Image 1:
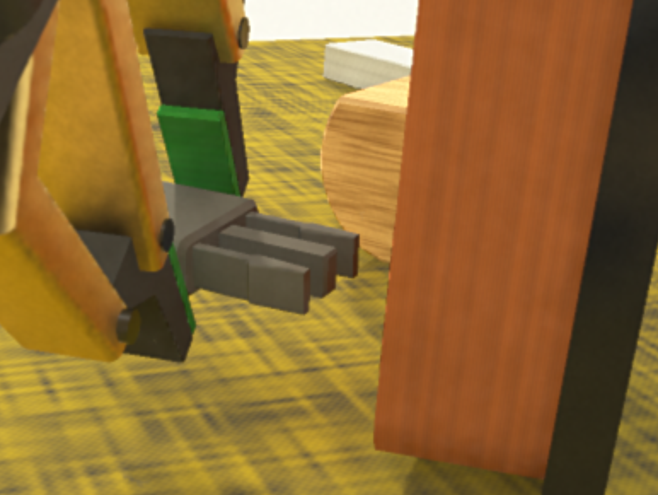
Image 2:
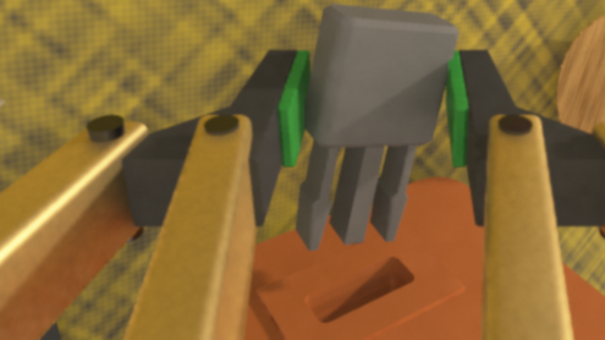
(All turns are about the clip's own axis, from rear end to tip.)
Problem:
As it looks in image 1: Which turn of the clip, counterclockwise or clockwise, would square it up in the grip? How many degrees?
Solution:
29° counterclockwise

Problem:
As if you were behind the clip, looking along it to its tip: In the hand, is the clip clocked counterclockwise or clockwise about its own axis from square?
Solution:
Counterclockwise

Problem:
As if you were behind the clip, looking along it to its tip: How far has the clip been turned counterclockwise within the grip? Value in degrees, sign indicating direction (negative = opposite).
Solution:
+29
